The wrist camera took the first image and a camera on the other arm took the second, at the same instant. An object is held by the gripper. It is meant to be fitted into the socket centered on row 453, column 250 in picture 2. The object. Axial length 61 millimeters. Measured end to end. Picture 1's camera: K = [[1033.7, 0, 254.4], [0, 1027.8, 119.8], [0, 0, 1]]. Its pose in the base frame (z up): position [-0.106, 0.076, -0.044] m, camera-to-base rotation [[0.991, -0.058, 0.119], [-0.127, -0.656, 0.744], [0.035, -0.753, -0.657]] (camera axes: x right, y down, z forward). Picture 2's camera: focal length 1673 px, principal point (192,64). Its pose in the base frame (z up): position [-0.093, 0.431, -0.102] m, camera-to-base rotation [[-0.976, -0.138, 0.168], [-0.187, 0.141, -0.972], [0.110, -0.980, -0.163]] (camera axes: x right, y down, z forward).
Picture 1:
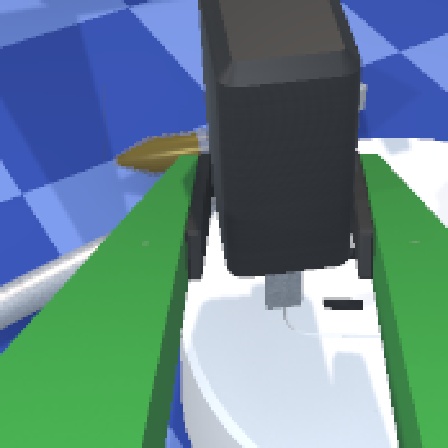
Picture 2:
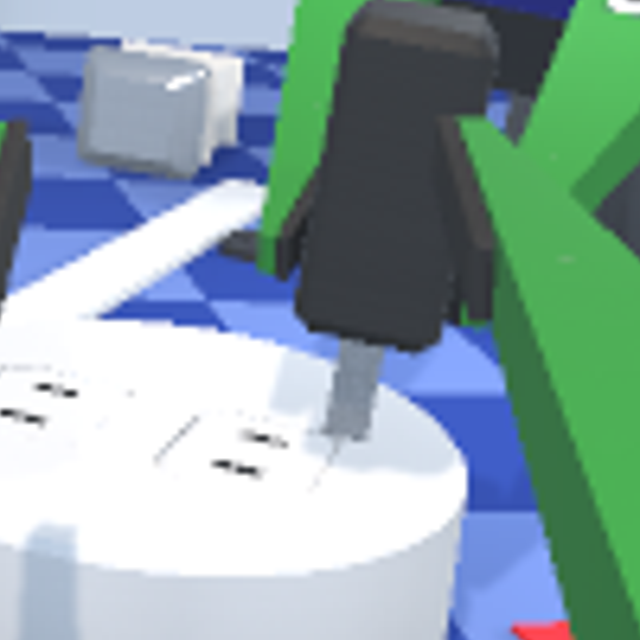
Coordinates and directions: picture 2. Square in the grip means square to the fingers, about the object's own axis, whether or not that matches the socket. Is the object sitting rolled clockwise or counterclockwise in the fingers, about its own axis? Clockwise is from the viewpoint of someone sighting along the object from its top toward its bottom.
counterclockwise

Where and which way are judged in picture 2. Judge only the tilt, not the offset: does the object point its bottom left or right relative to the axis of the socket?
left

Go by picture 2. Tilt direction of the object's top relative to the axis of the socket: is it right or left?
right

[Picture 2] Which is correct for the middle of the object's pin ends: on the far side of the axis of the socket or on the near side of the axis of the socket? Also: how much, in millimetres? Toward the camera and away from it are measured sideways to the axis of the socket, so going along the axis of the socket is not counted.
far side, 2.8 mm

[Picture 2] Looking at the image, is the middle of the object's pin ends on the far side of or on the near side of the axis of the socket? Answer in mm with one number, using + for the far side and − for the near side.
2.8

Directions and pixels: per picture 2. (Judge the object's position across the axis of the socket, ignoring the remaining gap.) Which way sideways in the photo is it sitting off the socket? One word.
right

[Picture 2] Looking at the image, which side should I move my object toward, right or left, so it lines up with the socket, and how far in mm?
Left, 13.5 mm

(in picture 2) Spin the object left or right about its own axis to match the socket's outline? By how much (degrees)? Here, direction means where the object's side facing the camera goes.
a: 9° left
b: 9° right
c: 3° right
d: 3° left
a

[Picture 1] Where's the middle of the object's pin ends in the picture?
(277,278)

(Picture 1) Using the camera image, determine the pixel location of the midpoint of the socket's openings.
(341,277)

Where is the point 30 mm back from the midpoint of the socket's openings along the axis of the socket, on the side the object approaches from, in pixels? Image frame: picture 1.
(357,165)

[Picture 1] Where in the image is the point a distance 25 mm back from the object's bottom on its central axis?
(277,182)

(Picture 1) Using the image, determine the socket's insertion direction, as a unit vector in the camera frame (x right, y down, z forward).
[-0.03, 0.75, 0.66]

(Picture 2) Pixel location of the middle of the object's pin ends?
(348,421)

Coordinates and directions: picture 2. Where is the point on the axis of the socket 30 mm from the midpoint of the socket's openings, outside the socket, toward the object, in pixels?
(275,254)

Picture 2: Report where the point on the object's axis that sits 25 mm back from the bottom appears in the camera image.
(379,258)

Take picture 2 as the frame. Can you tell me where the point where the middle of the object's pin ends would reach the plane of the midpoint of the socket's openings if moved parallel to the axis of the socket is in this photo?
(343,459)

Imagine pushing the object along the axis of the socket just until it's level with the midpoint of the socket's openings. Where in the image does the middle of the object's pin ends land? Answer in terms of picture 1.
(276,299)
